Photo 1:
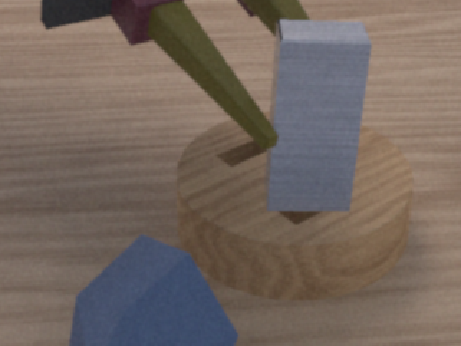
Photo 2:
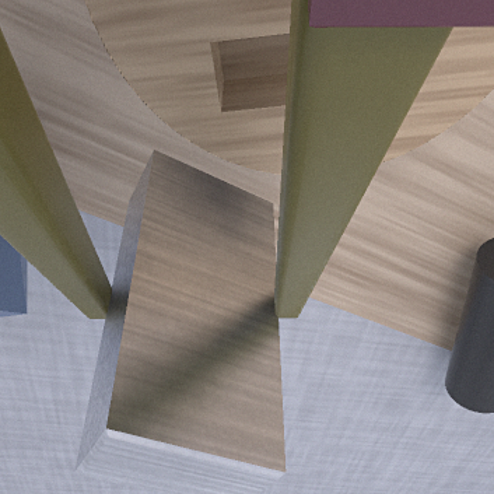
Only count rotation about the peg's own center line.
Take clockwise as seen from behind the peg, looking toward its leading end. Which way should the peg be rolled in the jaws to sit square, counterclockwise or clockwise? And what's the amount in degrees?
29.5° counterclockwise
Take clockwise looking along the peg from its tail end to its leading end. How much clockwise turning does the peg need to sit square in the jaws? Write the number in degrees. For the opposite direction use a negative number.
-29.5
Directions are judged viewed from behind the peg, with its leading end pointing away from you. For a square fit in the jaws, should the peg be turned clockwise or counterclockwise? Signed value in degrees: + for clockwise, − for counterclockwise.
-29.5
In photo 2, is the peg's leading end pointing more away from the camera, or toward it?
away
